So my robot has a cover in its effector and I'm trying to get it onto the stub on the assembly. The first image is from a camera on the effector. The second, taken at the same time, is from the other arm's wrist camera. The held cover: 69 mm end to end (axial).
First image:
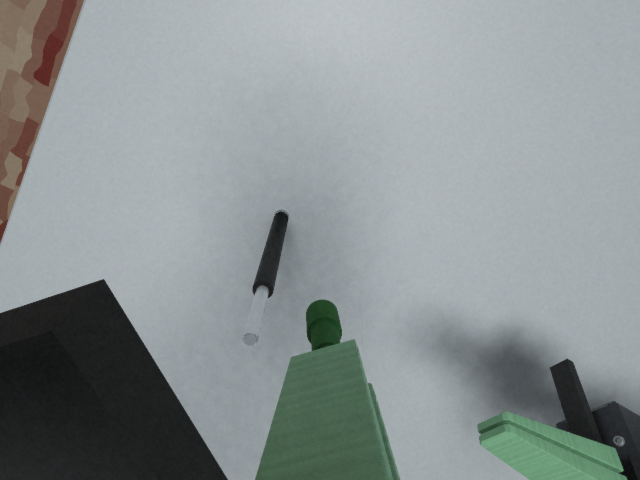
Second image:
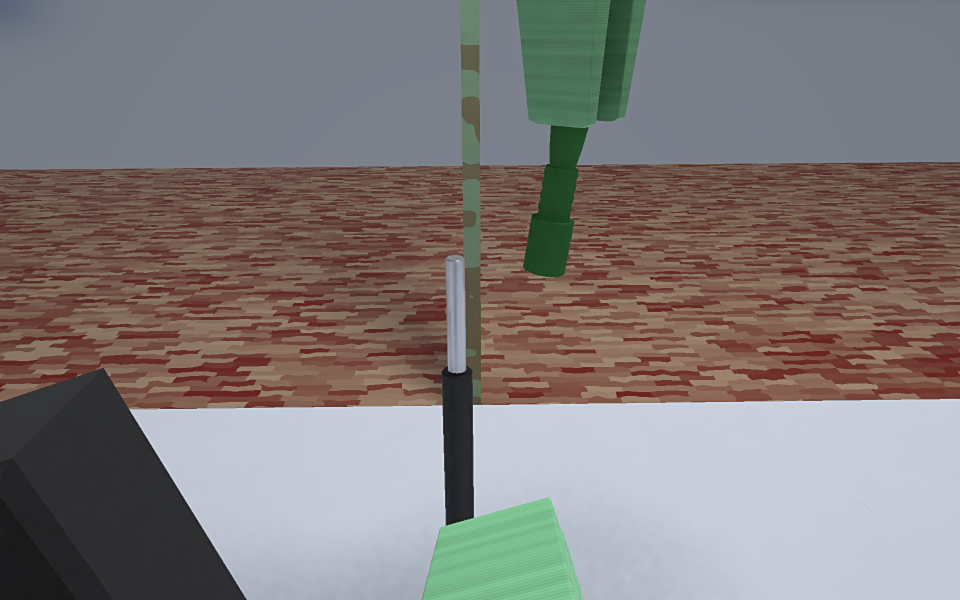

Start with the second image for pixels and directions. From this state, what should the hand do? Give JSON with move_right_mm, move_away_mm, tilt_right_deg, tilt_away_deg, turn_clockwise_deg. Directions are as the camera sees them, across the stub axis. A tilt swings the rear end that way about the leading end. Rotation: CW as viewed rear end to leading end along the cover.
{"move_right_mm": -25.5, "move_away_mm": 15.7, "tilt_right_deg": -8, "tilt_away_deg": -2, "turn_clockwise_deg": 0}
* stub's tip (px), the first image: [250, 340]
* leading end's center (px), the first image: [321, 314]
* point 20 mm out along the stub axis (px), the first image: [240, 376]
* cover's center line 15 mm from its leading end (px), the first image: [324, 333]
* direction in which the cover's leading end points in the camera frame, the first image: [-0.05, -0.25, 0.97]
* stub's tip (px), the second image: [455, 257]
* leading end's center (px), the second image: [543, 270]
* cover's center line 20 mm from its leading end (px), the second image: [556, 200]
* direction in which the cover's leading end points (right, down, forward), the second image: [-0.14, 0.93, 0.33]
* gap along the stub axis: 1 mm
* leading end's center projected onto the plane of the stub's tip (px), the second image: [543, 275]
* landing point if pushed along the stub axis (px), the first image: [321, 312]
